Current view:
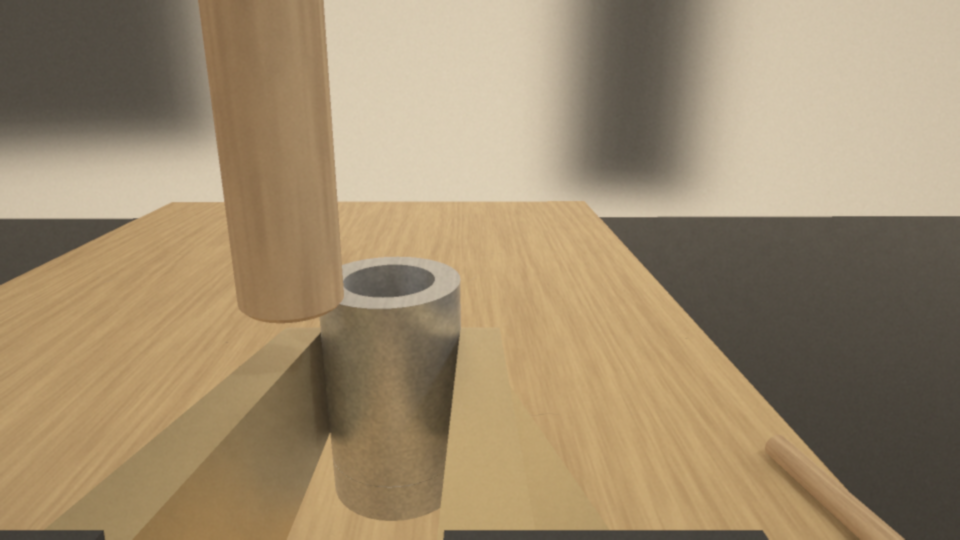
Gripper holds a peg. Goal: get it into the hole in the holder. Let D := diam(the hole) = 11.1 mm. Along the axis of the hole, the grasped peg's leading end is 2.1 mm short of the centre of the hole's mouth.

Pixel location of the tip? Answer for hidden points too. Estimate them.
(292, 304)
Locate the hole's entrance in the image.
(389, 280)
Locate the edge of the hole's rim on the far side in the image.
(385, 264)
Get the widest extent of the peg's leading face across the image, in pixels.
93 px
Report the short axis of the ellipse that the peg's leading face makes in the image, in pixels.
34 px
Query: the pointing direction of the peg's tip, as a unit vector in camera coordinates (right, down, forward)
[-0.01, 0.94, 0.34]
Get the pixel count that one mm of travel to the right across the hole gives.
8.3
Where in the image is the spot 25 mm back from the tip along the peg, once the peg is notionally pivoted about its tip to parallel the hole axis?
(264, 46)
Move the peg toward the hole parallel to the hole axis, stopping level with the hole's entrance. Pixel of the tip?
(294, 322)
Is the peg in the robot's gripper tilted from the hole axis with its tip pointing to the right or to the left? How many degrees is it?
Left, 0.5 deg
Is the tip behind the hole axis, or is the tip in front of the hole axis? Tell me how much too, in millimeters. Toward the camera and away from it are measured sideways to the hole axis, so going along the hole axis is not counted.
In front, 10 mm
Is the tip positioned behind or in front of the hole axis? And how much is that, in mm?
In front, 10 mm
